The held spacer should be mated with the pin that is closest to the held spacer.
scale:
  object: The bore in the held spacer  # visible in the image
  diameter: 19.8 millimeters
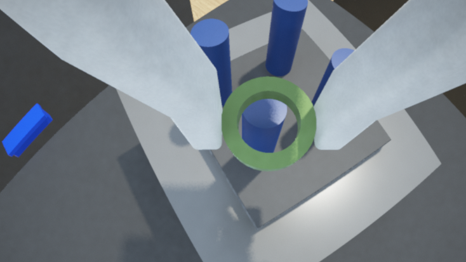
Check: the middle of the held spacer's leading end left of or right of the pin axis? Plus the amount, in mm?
2.6 mm right
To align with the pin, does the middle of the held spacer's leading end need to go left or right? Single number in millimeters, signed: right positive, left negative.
-2.6
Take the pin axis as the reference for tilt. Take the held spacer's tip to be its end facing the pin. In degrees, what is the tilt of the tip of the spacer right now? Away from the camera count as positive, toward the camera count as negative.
+11°
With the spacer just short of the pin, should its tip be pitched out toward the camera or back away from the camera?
Out toward the camera
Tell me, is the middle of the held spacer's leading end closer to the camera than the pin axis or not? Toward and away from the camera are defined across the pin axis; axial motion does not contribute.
yes
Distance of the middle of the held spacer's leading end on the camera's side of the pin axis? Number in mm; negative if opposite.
13.1
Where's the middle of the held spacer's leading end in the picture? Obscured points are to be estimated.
(268, 127)
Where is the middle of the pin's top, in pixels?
(264, 107)
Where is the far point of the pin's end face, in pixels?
(268, 88)
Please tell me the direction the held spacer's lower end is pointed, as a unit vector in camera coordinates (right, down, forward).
[0.06, 0.13, 0.99]
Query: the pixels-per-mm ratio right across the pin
2.6
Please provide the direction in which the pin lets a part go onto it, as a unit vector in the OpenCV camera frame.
[0.00, 0.30, 0.95]
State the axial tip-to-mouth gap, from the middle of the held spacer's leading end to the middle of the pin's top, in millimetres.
12.1
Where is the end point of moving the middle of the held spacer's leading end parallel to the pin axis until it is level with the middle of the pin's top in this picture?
(265, 139)
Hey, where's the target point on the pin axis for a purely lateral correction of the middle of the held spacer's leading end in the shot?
(267, 92)
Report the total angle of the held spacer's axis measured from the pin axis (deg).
11
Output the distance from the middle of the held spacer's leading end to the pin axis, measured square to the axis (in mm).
13.4
